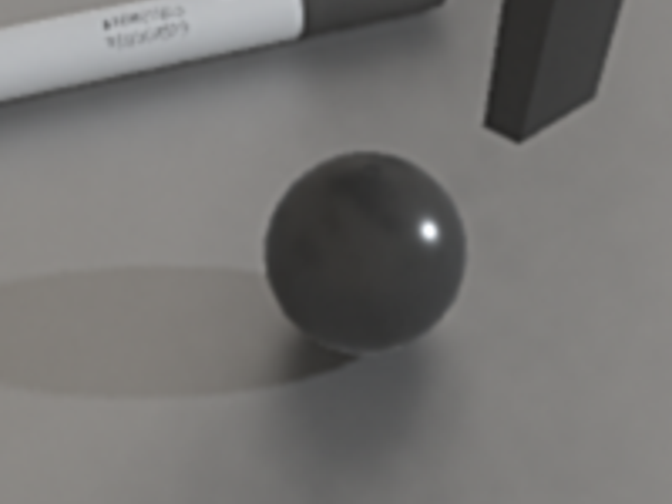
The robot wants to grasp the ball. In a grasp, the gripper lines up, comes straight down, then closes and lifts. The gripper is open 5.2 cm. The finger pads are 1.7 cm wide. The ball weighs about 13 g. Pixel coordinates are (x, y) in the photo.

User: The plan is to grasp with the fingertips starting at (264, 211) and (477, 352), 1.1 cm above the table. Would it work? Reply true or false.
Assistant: true
